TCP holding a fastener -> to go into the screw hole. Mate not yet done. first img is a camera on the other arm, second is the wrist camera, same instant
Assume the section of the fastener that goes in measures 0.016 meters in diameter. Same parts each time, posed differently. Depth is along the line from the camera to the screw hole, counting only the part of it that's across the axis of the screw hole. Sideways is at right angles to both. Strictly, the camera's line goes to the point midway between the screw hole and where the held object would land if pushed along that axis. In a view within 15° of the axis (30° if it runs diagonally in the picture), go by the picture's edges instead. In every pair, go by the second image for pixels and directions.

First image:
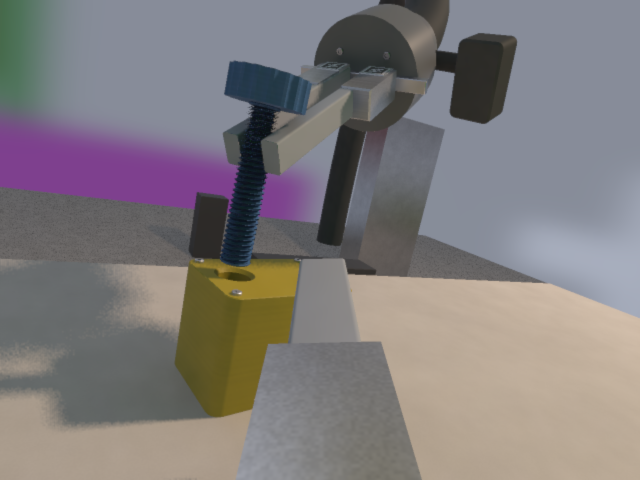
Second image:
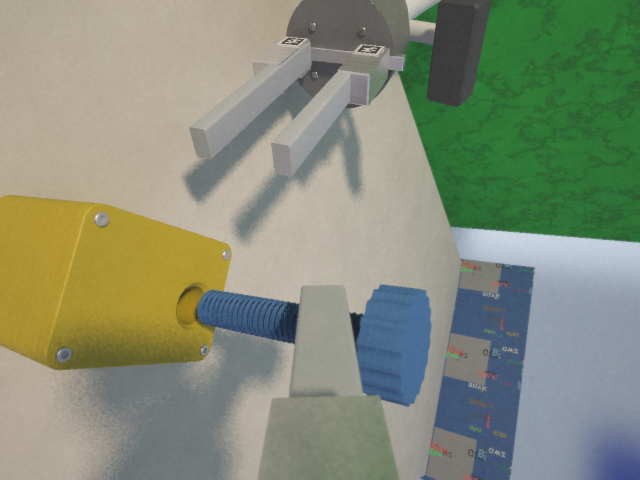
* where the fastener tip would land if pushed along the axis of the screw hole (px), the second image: (198, 304)
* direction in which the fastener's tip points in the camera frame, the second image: [-0.88, -0.06, 0.47]

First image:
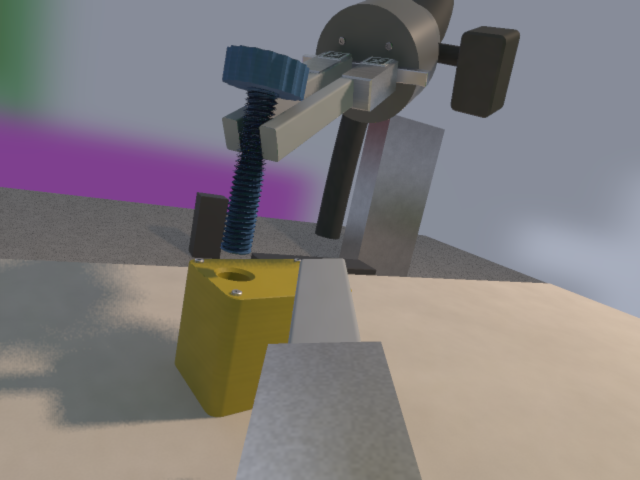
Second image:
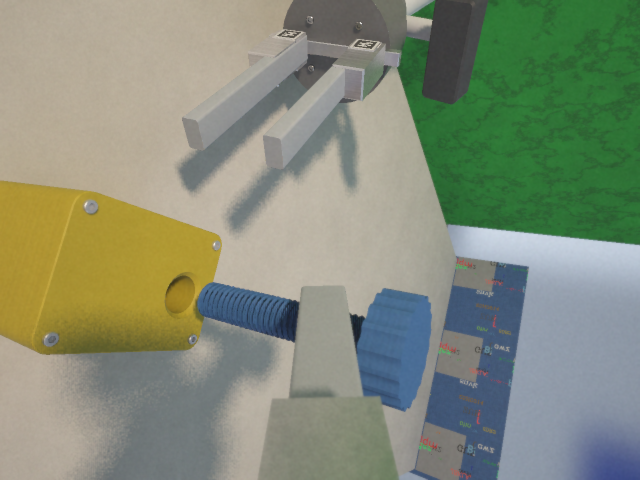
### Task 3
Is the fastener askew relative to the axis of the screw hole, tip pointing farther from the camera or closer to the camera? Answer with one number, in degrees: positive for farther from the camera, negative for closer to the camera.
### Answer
0
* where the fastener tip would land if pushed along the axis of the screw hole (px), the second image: (188, 293)
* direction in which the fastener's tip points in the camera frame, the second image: [-0.88, -0.12, 0.47]

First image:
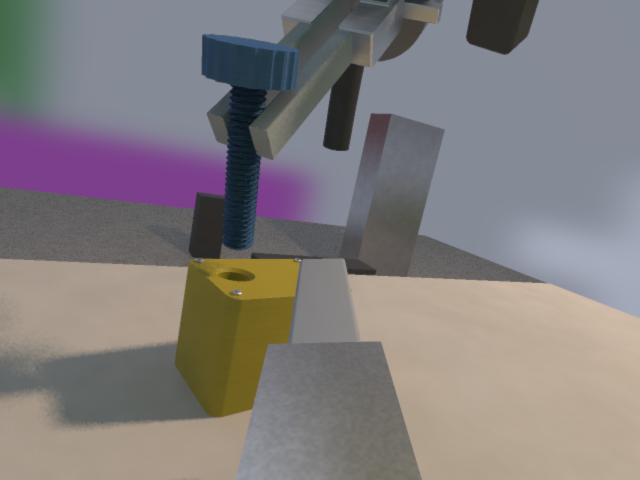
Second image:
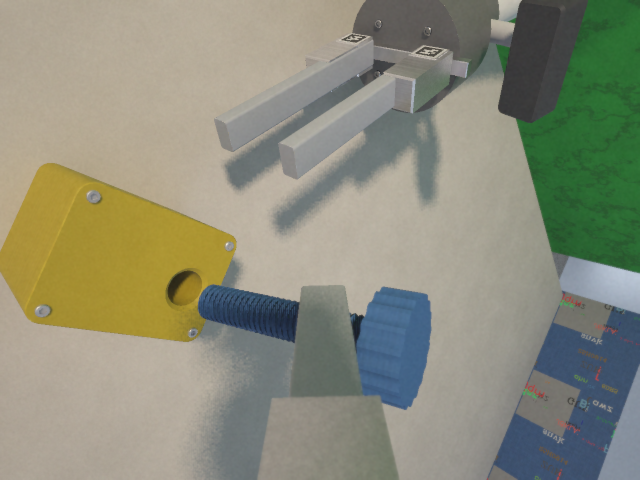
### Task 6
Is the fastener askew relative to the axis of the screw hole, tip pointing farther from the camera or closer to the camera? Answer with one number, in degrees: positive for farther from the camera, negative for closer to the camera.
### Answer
-8
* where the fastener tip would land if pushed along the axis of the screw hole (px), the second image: (191, 289)
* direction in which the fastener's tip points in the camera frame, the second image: [-0.87, -0.10, 0.47]

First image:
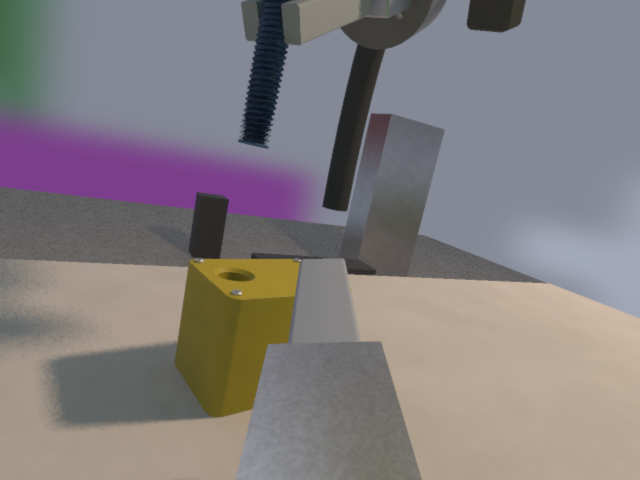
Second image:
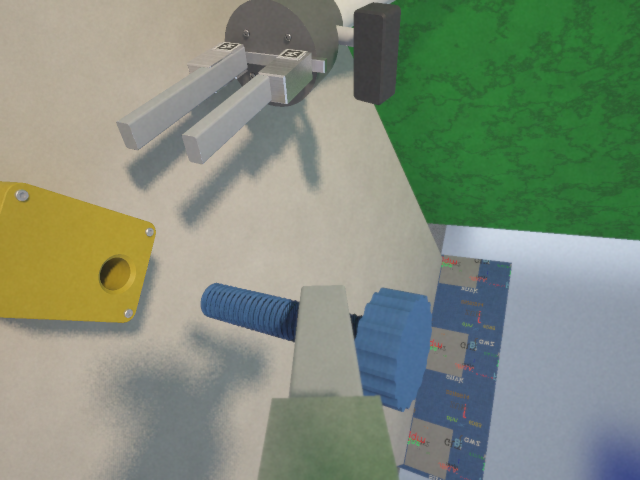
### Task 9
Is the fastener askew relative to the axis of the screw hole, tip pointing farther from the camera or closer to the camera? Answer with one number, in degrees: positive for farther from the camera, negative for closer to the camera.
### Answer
2
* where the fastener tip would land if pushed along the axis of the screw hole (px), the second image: (118, 278)
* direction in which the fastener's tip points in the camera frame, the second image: [-0.86, -0.11, 0.50]

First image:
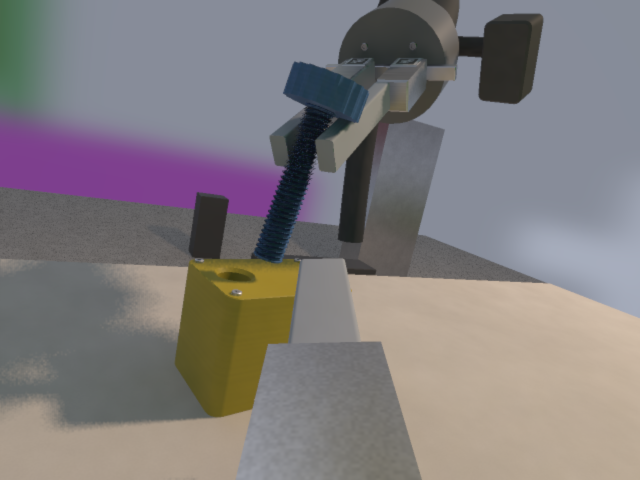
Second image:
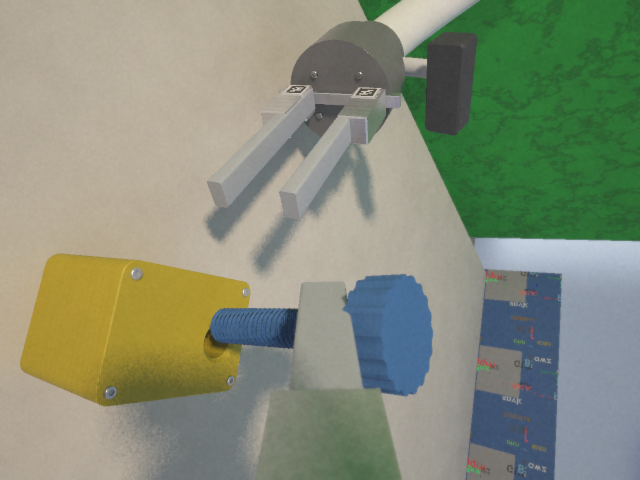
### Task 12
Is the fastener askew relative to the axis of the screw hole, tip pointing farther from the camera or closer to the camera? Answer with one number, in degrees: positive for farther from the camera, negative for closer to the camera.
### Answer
7
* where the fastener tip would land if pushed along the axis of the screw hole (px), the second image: (205, 321)
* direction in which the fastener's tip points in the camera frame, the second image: [-0.79, 0.10, 0.60]

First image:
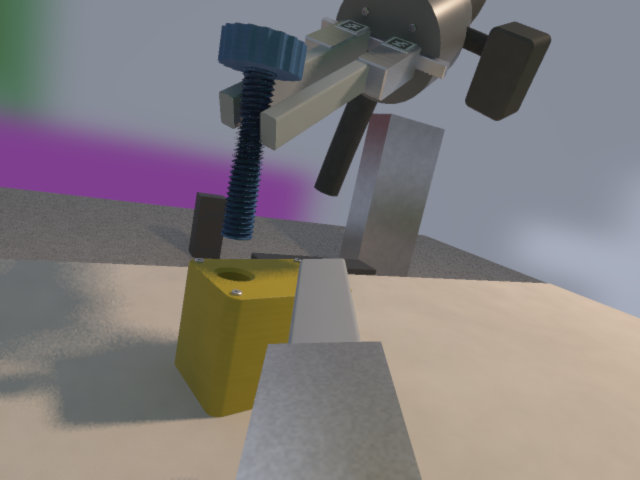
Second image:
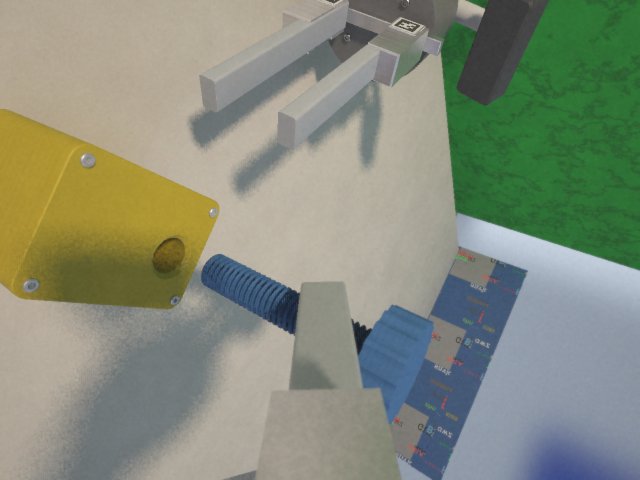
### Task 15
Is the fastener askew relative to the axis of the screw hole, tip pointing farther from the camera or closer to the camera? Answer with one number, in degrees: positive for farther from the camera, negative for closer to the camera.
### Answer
-1
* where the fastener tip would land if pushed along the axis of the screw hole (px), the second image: (181, 252)
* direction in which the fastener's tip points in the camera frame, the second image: [-0.83, -0.35, 0.43]
